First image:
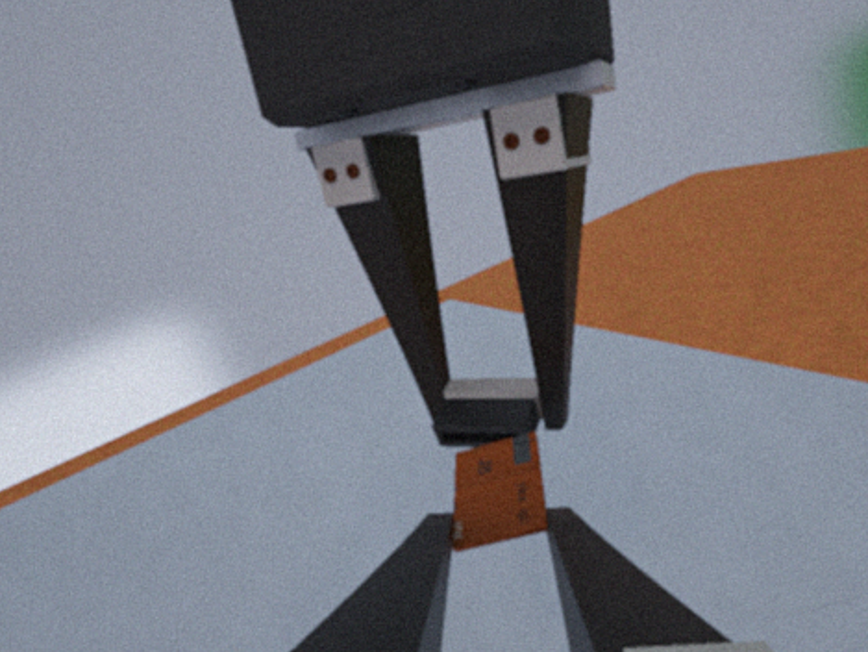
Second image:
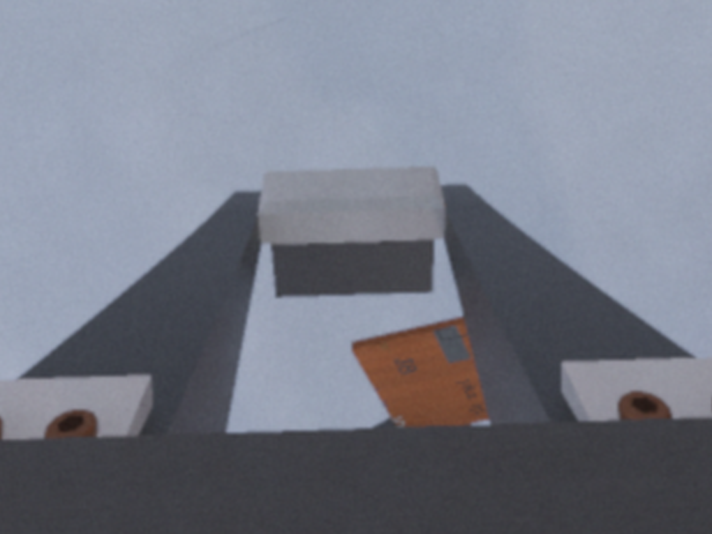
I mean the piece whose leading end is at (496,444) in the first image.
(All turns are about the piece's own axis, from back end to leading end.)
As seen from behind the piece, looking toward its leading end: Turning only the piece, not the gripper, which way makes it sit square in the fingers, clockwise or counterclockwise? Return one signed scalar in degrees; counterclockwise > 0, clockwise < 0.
-17

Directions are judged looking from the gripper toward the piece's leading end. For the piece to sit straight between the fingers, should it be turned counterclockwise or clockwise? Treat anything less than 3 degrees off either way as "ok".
Clockwise

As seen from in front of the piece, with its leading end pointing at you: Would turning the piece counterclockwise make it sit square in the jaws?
Yes

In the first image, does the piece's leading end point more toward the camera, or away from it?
Away

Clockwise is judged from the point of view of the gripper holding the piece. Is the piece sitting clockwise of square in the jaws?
No
